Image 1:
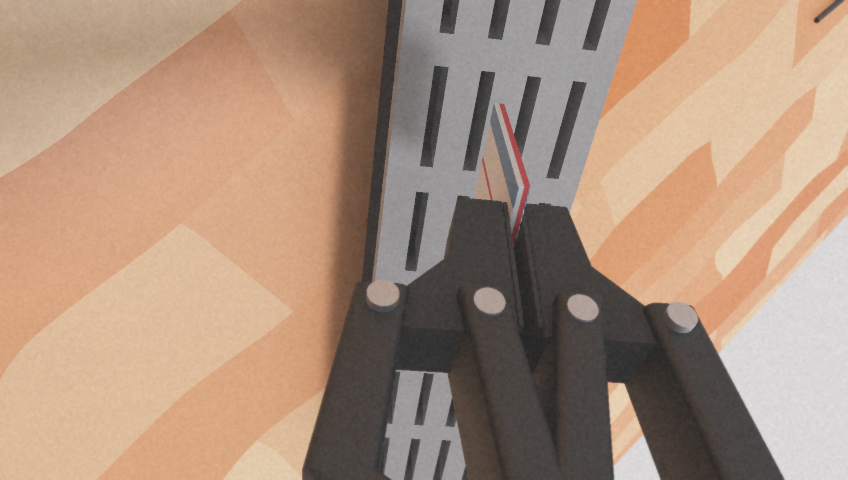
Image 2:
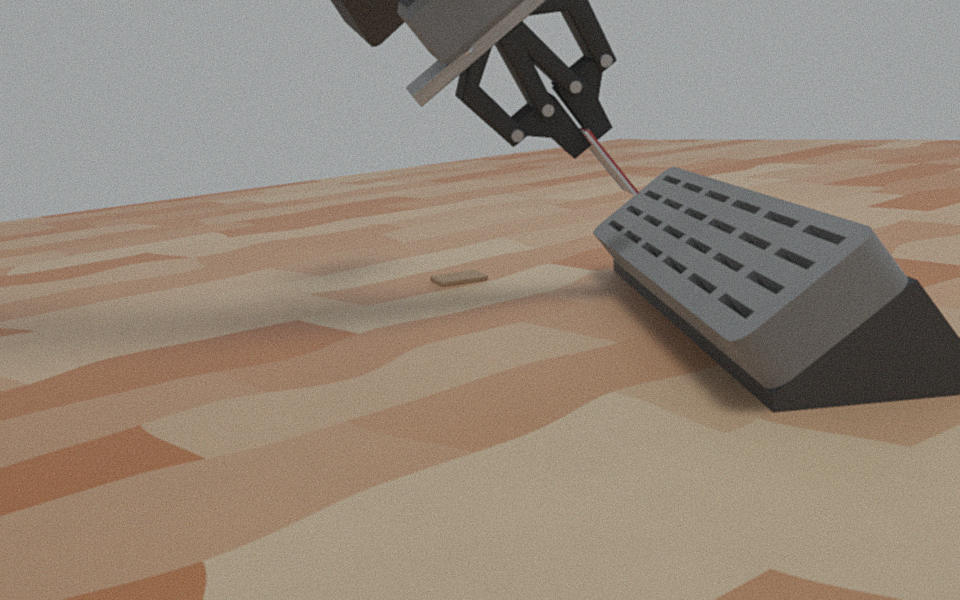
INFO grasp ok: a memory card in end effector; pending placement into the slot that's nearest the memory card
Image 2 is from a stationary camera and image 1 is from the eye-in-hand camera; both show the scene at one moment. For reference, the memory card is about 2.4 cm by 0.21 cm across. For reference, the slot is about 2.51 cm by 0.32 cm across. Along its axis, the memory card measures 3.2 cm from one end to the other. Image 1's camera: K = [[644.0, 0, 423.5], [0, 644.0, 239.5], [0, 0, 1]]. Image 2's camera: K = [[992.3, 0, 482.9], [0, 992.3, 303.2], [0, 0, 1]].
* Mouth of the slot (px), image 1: (478, 123)
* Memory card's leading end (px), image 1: (487, 155)
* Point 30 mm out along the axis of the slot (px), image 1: (494, 193)
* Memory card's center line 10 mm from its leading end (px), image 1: (493, 180)
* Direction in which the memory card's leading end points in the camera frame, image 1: [-0.03, -0.59, 0.81]
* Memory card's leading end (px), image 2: (630, 191)
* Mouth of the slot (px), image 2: (652, 220)
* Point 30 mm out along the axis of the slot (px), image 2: (607, 163)
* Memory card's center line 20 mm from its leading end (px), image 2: (600, 153)
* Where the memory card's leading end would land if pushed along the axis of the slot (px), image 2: (653, 219)
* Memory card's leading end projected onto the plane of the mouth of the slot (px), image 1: (479, 123)
